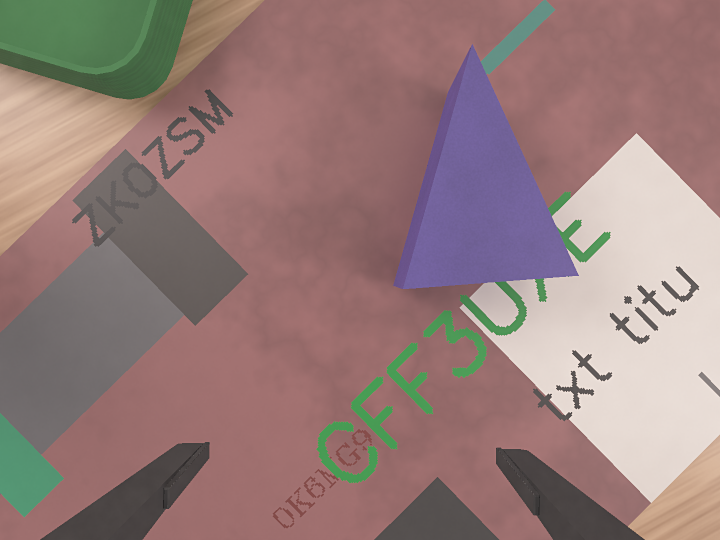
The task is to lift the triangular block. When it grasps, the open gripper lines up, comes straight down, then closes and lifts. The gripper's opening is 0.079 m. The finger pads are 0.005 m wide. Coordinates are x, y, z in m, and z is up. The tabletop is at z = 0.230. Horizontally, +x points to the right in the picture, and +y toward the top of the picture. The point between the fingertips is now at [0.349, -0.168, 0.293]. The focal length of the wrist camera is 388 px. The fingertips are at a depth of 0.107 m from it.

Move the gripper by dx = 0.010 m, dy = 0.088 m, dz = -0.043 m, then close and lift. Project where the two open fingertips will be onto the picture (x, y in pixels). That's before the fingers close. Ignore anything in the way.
[277, 170] and [480, 175]

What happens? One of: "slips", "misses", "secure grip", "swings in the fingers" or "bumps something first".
bumps something first
